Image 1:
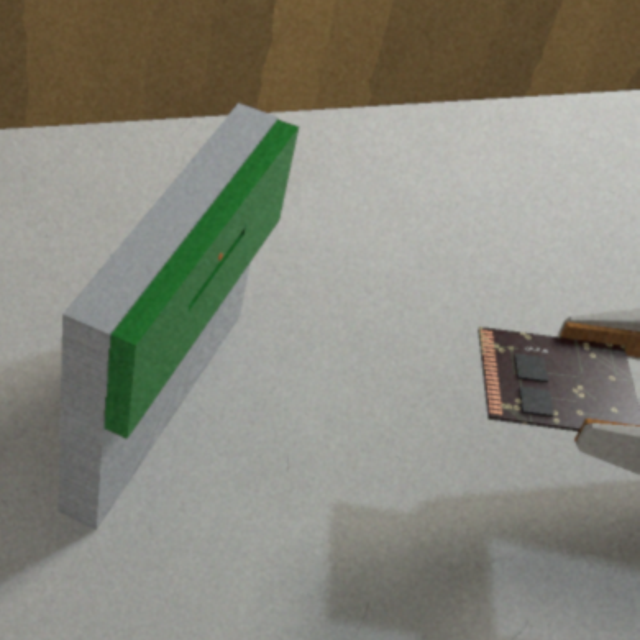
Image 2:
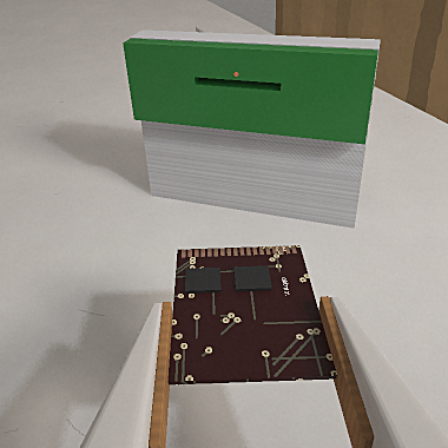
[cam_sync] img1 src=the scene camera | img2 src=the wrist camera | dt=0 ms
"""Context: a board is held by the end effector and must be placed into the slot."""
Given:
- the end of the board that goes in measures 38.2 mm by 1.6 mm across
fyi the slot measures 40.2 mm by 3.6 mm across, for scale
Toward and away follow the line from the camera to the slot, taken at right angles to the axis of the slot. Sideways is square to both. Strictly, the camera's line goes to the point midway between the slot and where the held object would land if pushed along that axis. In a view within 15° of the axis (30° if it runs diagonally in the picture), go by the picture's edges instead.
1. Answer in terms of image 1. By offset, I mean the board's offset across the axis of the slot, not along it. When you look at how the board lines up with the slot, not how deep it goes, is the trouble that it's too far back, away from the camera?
Yes
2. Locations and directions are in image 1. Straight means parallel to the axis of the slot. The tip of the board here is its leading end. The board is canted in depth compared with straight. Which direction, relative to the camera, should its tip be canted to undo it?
Away from the camera
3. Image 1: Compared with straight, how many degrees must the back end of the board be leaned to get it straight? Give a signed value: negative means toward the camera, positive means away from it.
-14°
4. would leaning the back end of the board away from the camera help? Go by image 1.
no
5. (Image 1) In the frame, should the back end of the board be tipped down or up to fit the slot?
down
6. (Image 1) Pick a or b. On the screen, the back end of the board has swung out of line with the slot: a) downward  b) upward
b
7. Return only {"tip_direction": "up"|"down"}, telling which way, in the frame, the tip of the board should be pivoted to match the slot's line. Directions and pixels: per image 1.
{"tip_direction": "up"}
